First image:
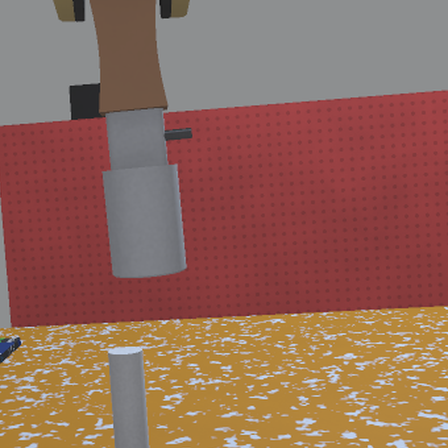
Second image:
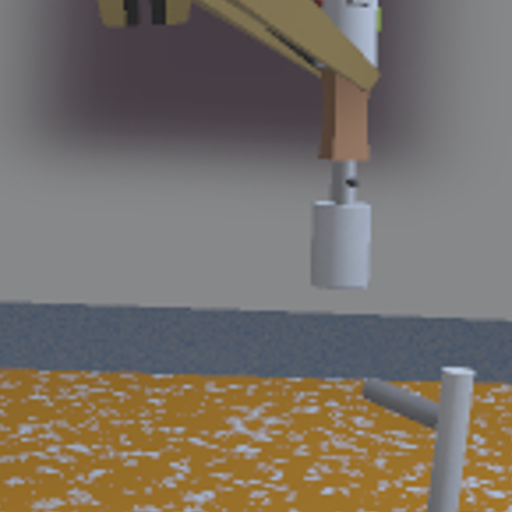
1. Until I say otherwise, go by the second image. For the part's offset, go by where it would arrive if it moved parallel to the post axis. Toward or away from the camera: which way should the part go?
Away from the camera
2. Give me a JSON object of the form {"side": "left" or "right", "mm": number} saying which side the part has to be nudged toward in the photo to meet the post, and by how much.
{"side": "right", "mm": 28.5}
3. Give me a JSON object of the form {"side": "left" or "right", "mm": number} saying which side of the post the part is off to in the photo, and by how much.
{"side": "left", "mm": 28.5}
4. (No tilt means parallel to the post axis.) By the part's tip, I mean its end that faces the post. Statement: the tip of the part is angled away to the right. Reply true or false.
true
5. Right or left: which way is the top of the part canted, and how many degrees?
Left, 2 degrees
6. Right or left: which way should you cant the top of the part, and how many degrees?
Right, 2 degrees
